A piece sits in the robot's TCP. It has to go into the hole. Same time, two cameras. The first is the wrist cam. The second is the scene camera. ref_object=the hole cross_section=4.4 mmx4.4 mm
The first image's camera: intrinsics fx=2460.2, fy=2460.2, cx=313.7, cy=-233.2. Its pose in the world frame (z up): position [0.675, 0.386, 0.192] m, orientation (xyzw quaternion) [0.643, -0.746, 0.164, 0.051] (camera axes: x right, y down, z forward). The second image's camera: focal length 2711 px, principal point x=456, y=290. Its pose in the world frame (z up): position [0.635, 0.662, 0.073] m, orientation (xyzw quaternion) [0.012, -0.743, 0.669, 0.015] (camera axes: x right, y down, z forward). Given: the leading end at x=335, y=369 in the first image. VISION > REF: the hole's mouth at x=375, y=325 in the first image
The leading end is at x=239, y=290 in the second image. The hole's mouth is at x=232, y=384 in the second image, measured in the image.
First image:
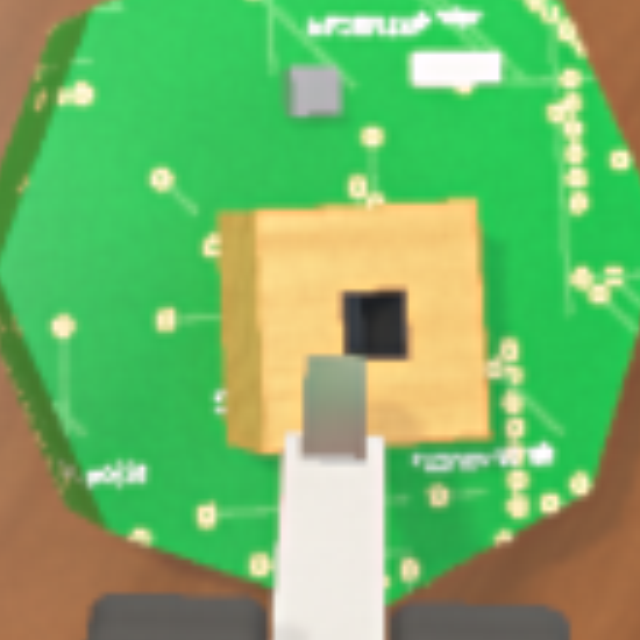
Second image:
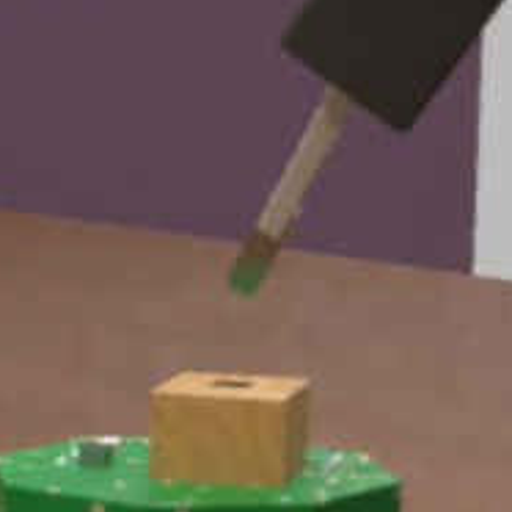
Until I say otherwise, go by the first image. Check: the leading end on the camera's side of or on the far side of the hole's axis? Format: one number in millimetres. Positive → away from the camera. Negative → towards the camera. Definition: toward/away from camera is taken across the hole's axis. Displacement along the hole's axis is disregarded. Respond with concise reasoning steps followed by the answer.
The first image: leading end at x=335, y=369, hole at x=375, y=325
The second image: leading end at x=239, y=290, hole at x=232, y=384
Let g be the gap along the axis, d the offset away from the first image's camera, and s the offset downward in the first image
s ≈ 3.2 mm
In the first image it looks -2.2 mm out along the axis: 0.31 g + 0.95 d - 0.03 s = -2.2
In the second image it looks 11.0 mm out along the axis: 0.99 g + 0.13 d - 0.05 s = 11.0
Solving: g = 12.1 mm, d = -6.2 mm
Answer: -6.2
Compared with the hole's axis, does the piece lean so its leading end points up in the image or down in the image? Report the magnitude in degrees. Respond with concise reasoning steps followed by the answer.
Leading end at x=335, y=369
20 mm back along its center line: x=330, y=560
If it were straight, that would be at x=441, y=387
The difference has a component of 187.7 px down in the image
At about 18.6 px/mm, that's 187.7 / 18.6 = 10.1 mm
Its tail end leans asin(10.1 / 20) = 30° that way, so its leading end points up in the image
Answer: up, 30°
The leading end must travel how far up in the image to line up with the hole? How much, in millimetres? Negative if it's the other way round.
3.2
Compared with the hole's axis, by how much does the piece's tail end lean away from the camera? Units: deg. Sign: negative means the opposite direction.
-14
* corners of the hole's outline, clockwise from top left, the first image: x=343, y=294, x=404, y=290, x=407, y=356, x=346, y=360
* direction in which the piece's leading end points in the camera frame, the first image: [0.02, -0.30, 0.95]
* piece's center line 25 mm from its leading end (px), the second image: x=329, y=120
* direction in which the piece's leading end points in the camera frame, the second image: [-0.45, 0.78, 0.43]
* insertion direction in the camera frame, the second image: [-0.04, 0.99, 0.10]
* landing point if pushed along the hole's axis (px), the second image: x=236, y=392
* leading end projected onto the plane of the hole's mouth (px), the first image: x=283, y=360
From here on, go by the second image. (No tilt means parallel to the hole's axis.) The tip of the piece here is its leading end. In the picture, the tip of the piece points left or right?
left
